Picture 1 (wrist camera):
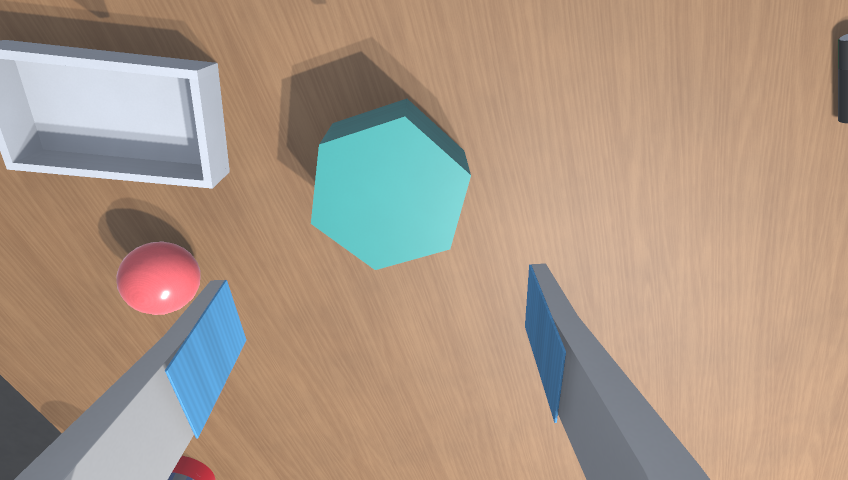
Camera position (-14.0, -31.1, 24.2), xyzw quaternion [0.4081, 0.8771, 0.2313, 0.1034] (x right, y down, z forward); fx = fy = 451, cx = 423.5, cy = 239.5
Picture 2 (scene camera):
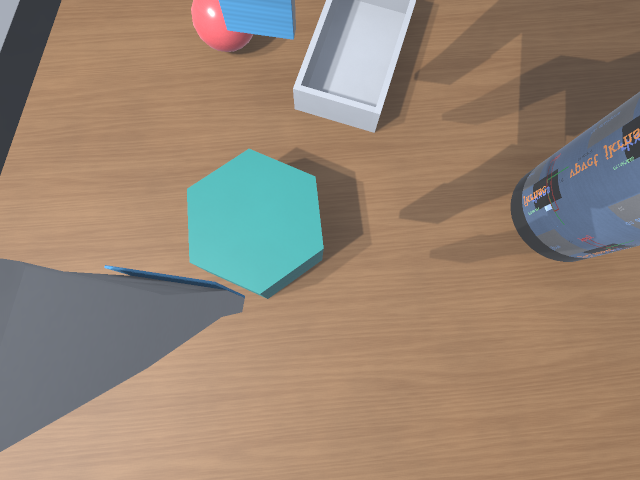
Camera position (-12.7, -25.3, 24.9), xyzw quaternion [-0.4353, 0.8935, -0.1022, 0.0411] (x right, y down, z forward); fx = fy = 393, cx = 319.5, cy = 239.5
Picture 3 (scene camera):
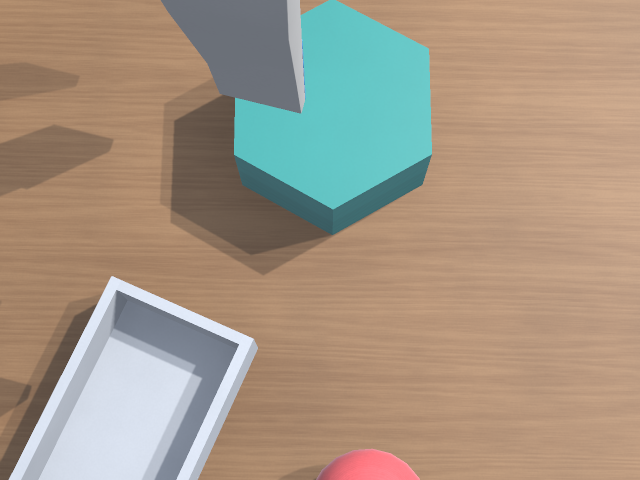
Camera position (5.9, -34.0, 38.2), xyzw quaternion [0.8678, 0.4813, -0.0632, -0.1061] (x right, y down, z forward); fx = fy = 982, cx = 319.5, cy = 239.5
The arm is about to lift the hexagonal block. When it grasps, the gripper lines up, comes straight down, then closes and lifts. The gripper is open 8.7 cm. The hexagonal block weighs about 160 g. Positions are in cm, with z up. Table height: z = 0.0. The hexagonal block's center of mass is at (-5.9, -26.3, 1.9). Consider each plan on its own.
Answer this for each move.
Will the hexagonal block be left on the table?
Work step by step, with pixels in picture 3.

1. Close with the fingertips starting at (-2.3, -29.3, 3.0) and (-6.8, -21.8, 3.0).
Open fingertips: (316, 225) and (419, 33)
Their height above the table: 3.0 cm
Way in: clear.
The fingers overlap it by 0.8 cm from their tips.
Width at the pads: 7.3 cm
Once gripped, the pads press on it head-on.
Weight: about 160 g
Center of mass: (332, 119), 1.6 cm horizontally from the middle of where it's gripped
The pads can hold that.
Answer: No.

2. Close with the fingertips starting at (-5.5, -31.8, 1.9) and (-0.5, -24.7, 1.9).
Open fingertips: (218, 198) and (444, 211)
Their height above the table: 1.9 cm
Way in: clear.
The fingers overlap it by 1.9 cm from their tips.
They meet a corner or a slope.
That's too steep for friction to hold.
Answer: Yes.

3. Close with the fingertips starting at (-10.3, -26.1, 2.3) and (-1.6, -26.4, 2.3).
Open fingertips: (279, 25) and (392, 206)
Their height above the table: 2.3 cm
Way in: clear.
The fingers overlap it by 1.5 cm from their tips.
Width at the pads: 7.2 cm
Once gripped, the pads press on it head-on.
Weight: about 160 g
Center of mass: (332, 119), 0.1 cm horizontally from the middle of where it's gripped
The pads can hold that.
Answer: No.

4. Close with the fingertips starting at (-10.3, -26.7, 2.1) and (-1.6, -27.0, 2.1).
Open fingertips: (266, 34) and (378, 215)
Their height above the table: 2.1 cm
Way in: clear.
The fingers overlap it by 1.6 cm from their tips.
Width at the pads: 7.2 cm
Once gripped, the pads press on it head-on.
Weight: about 160 g
Center of mass: (332, 119), 0.5 cm horizontally from the middle of where it's gripped
The pads can hold that.
Answer: No.

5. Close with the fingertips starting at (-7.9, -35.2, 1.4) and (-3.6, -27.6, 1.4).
Open fingertips: (114, 195) and (336, 187)
Their height above the table: 1.4 cm
Way in: a finger hits the hexagonal block at (336, 139).
Answer: Yes.

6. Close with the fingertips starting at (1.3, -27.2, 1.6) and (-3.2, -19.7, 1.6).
Open fingertips: (415, 283) and (510, 93)
Their height above the table: 1.6 cm
Way in: clear.
Between the pads: nothing. They close 0.4 cm to the side of it.
Answer: Yes.
